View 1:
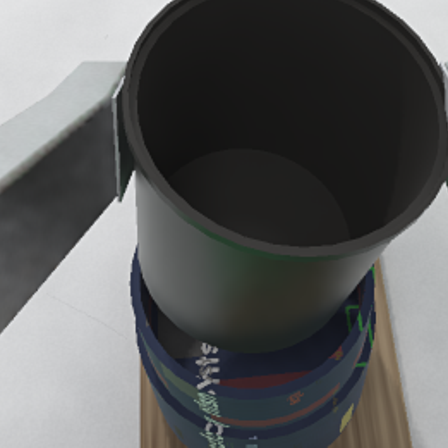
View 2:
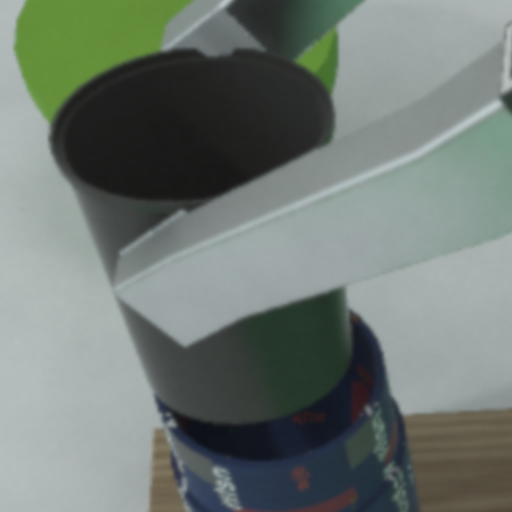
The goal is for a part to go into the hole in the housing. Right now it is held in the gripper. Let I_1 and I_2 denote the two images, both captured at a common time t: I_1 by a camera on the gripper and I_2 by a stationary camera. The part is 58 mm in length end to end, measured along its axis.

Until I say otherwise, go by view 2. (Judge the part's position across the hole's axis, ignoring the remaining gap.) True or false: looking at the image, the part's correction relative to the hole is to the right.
True
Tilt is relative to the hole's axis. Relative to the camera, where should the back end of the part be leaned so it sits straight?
Toward the camera
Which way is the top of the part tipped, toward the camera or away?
away
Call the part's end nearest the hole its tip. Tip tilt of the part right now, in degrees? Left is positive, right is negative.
+2°
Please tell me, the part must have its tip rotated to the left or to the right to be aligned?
To the right.
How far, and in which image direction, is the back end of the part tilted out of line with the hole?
2° to the right
